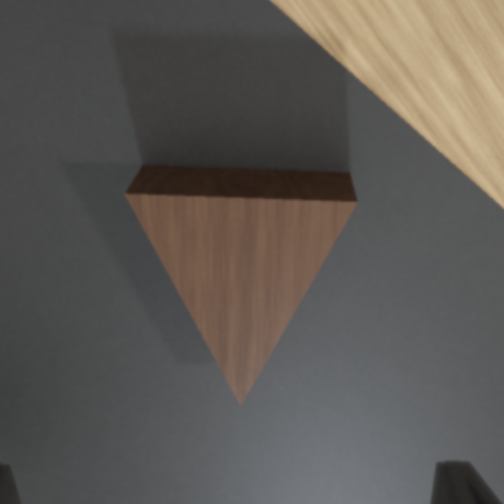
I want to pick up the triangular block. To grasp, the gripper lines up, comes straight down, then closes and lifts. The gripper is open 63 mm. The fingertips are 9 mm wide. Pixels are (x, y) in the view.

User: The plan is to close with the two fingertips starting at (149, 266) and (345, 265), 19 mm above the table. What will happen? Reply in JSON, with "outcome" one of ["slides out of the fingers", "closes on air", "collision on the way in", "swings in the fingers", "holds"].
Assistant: {"outcome": "holds"}
